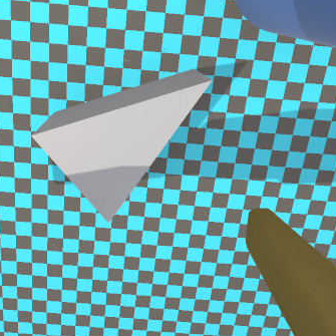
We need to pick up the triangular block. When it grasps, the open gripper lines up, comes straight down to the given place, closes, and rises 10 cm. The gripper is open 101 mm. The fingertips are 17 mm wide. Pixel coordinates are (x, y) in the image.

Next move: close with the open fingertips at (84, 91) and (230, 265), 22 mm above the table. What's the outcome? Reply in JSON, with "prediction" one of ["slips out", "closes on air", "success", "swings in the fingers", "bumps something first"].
{"prediction": "success"}
